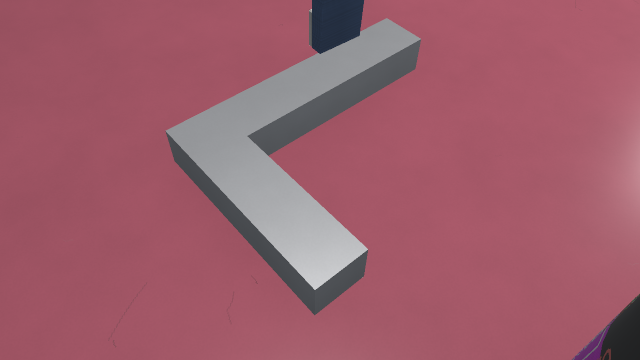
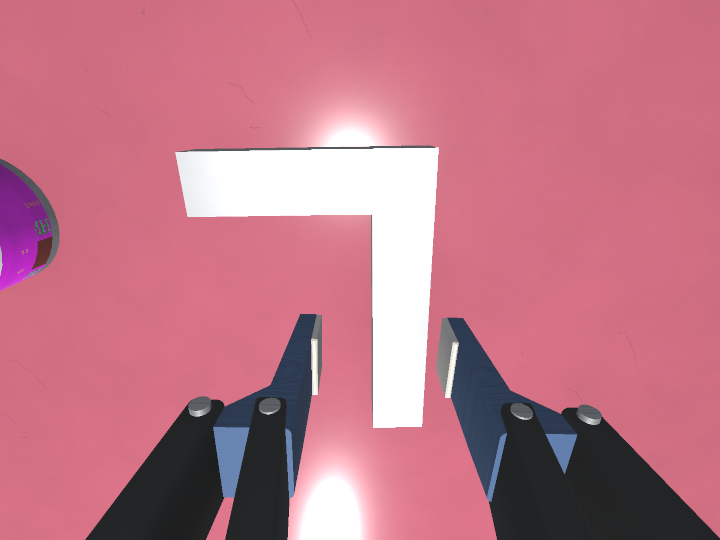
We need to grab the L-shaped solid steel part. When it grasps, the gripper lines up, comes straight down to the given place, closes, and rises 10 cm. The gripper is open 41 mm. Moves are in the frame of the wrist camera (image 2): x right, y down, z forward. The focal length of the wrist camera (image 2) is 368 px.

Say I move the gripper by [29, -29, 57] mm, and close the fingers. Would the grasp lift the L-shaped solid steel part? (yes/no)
no

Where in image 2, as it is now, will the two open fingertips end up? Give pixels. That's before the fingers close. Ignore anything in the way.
[392, 261] and [472, 263]
